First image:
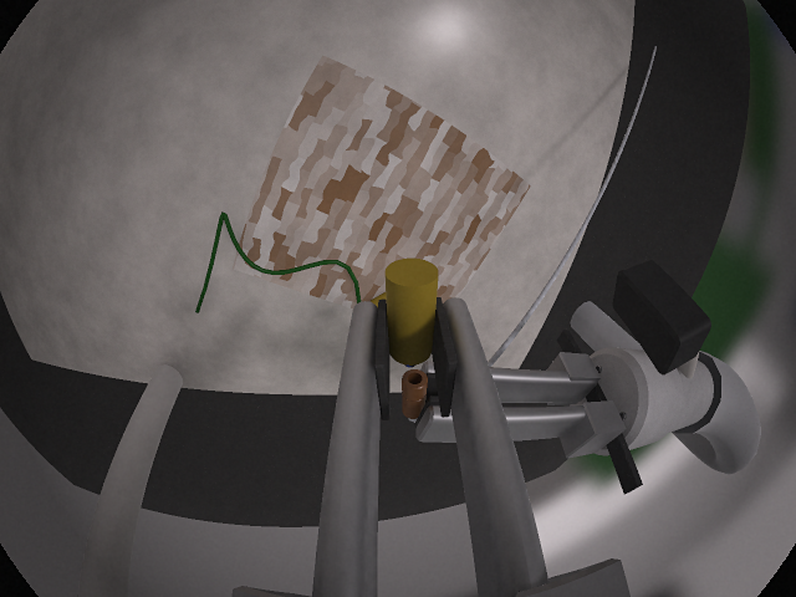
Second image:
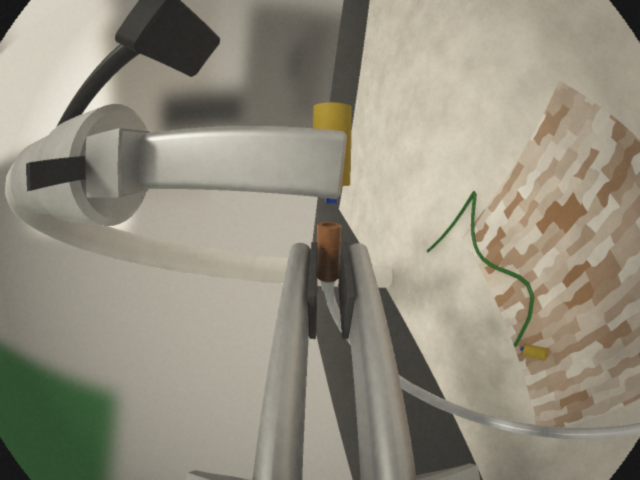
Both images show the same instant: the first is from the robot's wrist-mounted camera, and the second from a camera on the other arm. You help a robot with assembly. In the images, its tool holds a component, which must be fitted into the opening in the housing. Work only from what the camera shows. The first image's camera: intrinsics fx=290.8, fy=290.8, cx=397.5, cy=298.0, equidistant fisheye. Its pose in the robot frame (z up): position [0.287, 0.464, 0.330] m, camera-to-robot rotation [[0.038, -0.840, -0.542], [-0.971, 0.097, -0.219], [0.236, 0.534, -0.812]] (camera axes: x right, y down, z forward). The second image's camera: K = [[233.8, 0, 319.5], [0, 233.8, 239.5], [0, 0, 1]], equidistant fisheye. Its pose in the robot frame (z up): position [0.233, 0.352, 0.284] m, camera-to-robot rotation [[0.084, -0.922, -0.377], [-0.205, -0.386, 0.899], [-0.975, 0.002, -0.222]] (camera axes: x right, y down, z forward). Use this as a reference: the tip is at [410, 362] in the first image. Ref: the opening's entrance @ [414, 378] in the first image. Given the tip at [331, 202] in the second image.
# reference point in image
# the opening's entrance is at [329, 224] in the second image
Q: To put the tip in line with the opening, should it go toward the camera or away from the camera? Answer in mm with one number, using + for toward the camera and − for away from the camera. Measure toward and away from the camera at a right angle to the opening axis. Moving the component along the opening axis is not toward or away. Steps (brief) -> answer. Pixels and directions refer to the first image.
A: The first image: tip at [410, 362], opening at [414, 378]
The second image: tip at [331, 202], opening at [329, 224]
Let g be the gap along the axis, d the offset away from the first image's camera, and s the offset to the right in the first image
s ≈ -1.9 mm
In the first image it looks 5.7 mm out along the axis: 0.6 g + 0.8 d + 0.01 s = 5.7
In the second image it looks 8.9 mm out along the axis: 0.96 g - 0.01 d - 0.26 s = 8.9
Solving: g = 8.8 mm, d = 0.6 mm
=> 0.6
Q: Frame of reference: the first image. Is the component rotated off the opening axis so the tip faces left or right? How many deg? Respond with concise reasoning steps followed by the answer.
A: Tip at [410, 362]
30 mm back along its center line: [411, 295]
If it were straight, that would be at [411, 295]
The difference has a component of 0.0 px right
At about 3.42 px/mm, that's 0.0 / 3.42 = 0.0 mm
Its back end leans asin(0.0 / 30) = 0° that way
=> 0°
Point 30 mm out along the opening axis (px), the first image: [417, 319]
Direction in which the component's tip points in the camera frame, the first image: [0.02, 0.80, 0.61]
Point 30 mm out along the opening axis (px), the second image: [330, 148]
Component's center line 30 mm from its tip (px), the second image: [332, 127]
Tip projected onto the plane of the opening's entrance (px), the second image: [330, 223]
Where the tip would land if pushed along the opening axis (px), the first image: [409, 377]
